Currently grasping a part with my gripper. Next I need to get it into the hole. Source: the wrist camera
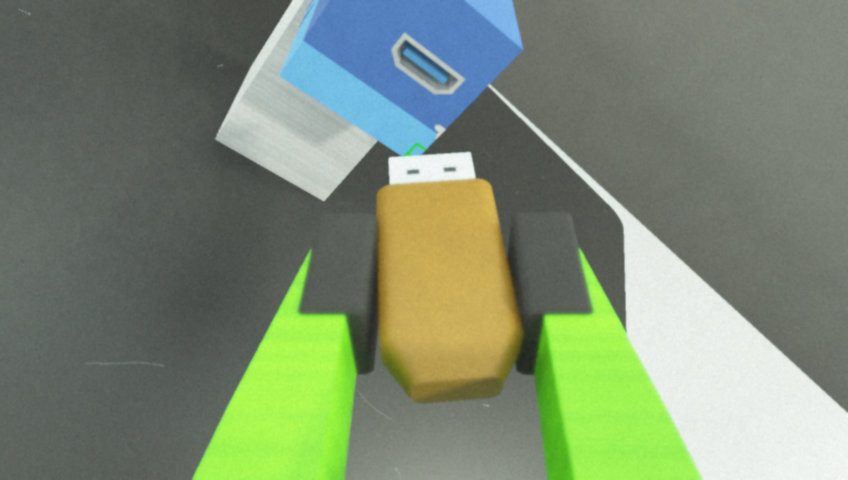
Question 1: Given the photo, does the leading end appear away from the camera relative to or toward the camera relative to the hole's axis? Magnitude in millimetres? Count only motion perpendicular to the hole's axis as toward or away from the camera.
1.5 mm away
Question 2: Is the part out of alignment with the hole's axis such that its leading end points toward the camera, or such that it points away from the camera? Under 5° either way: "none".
none
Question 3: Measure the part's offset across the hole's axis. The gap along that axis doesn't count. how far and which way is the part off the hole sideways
1.4 mm right
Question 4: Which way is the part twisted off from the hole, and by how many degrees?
Counterclockwise, 40°
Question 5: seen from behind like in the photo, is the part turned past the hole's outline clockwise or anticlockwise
anticlockwise
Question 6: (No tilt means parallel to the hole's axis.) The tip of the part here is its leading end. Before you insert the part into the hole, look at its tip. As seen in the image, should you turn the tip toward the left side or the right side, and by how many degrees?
The right side, 5 degrees
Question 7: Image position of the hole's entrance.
(425, 68)
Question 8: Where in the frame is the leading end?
(429, 164)
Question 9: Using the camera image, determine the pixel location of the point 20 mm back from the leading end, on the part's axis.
(439, 250)
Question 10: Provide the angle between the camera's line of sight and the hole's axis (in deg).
27
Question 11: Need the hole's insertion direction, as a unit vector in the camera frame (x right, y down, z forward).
[0.02, -0.69, 0.72]
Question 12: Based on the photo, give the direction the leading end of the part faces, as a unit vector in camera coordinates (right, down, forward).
[-0.07, -0.74, 0.67]
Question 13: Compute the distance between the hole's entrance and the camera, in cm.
12.7 cm
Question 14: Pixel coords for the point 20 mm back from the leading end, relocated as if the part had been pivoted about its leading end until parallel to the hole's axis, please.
(427, 244)
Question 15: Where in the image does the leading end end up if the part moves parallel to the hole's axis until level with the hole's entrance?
(431, 75)
